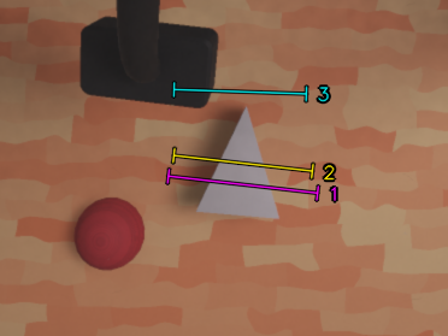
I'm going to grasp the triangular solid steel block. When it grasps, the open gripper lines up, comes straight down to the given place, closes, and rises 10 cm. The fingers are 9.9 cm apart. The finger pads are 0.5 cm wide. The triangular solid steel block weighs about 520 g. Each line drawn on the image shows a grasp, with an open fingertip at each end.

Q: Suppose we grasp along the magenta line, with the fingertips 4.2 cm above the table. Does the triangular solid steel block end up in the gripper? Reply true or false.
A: false
